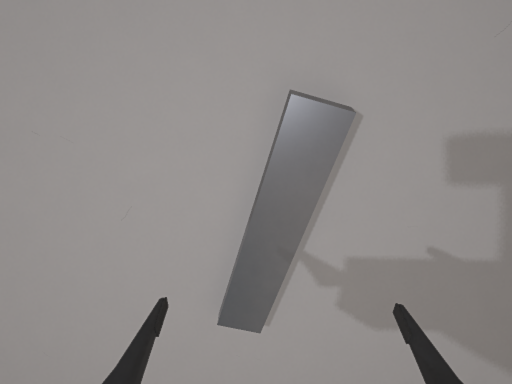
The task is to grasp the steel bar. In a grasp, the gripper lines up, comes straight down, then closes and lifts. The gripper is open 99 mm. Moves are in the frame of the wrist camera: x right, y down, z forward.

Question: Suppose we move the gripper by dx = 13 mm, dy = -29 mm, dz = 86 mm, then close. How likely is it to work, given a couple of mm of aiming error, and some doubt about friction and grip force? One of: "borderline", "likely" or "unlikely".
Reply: borderline

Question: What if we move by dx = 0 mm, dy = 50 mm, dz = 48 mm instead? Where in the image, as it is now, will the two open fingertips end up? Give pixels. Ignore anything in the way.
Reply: (190, 357) and (358, 362)

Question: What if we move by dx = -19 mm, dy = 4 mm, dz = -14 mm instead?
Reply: (110, 325) and (362, 332)

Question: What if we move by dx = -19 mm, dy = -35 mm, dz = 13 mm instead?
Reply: (136, 218) and (342, 223)

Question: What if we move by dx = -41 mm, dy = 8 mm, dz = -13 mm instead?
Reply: (57, 333) and (305, 340)
